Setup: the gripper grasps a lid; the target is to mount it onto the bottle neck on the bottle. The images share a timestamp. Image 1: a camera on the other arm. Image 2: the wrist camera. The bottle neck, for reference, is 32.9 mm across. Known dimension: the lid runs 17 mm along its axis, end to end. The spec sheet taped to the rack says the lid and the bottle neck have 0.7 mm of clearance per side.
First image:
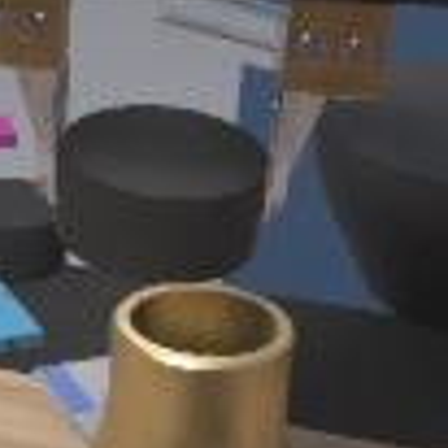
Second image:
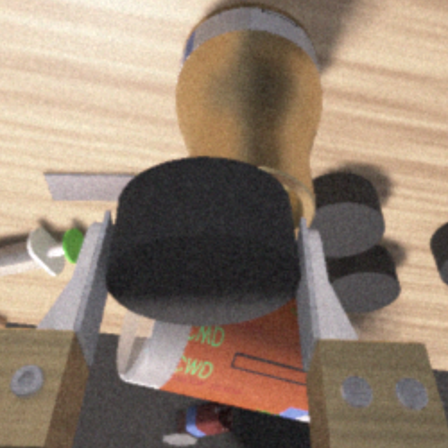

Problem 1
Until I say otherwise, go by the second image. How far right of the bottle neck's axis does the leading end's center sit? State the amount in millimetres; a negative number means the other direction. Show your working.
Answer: Leading end at (205, 212), bottle neck at (250, 214)
Gap along the axis ≈ 10.5 mm
Pushed straight on, it lands at (207, 176)
Its miss has a component of 43.3 px left
Scale that way ≈ 4.13 px/mm
Offset = 43.3 / 4.13 = 10.5 mm
=> -10.5
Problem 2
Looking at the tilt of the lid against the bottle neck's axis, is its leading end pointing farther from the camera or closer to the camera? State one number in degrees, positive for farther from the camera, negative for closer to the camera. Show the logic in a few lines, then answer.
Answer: Leading end at (205, 212)
10 mm back along its center line: (204, 252)
If it were straight, that would be at (202, 250)
The difference has a component of 2.4 px farther from the camera
At about 2.91 px/mm, that's 2.4 / 2.91 = 0.8 mm
Its tail end leans asin(0.8 / 10) = 5° that way, so its leading end points closer to the camera
=> -5
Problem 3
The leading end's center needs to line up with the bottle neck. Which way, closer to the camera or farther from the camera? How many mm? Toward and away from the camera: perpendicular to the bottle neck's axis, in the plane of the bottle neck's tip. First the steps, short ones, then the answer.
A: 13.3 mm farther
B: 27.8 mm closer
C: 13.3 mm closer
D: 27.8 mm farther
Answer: The second image: leading end at (205, 212), bottle neck at (250, 214)
The first image: leading end at (155, 233), bottle neck at (203, 321)
Let g be the gap along the axis, d the offset away from the second image's camera, and s the offset to the right in the second image
s ≈ -10.5 mm
In the second image it looks -0.5 mm out along the axis: 0.77 g + 0.63 d + 0.03 s = -0.5
In the first image it looks 15.4 mm out along the axis: 0.89 g - 0.45 d = 15.4
Solving: g = 10.6 mm, d = -13.3 mm
=> A
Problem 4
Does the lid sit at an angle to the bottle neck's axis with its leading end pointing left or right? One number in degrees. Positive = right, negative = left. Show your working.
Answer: Leading end at (205, 212)
10 mm back along its center line: (204, 252)
If it were straight, that would be at (202, 250)
The difference has a component of 2.4 px right
At about 4.93 px/mm, that's 2.4 / 4.93 = 0.5 mm
Its tail end leans asin(0.5 / 10) = 3° that way, so its leading end points left
=> -3
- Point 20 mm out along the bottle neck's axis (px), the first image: (213, 219)
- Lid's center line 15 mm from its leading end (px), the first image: (164, 160)
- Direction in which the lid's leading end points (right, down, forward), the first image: [-0.08, 0.84, 0.54]
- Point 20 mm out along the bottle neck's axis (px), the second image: (250, 284)
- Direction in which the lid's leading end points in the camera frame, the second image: [-0.03, -0.73, 0.68]
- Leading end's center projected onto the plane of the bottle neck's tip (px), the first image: (151, 284)
